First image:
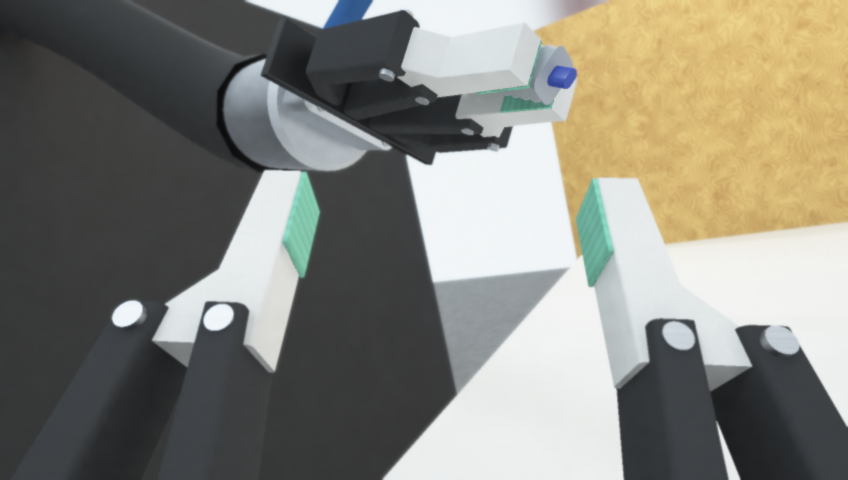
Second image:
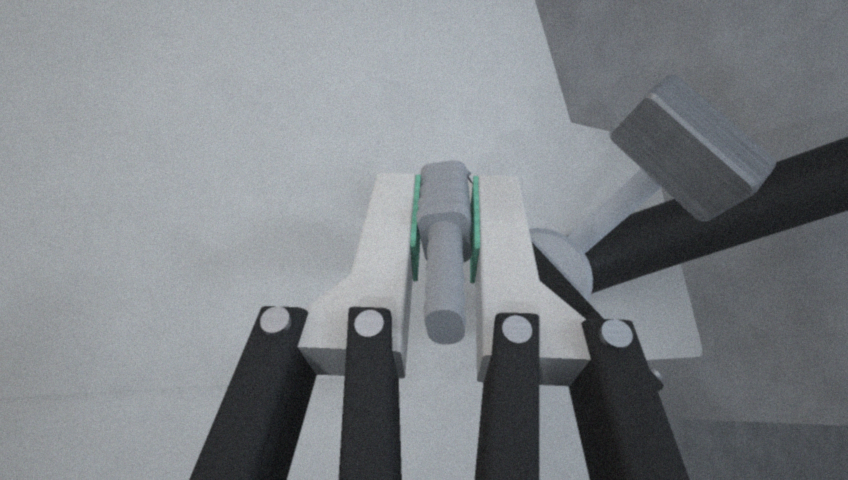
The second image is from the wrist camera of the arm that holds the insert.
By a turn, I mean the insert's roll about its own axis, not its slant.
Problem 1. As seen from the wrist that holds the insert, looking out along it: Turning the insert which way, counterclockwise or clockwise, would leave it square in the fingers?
clockwise
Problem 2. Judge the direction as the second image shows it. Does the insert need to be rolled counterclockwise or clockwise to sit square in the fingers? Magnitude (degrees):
9° clockwise
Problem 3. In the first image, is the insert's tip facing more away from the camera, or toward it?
toward
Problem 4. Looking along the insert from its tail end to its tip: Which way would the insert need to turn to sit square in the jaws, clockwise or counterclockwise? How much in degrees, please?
9° clockwise
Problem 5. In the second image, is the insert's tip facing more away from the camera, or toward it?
away
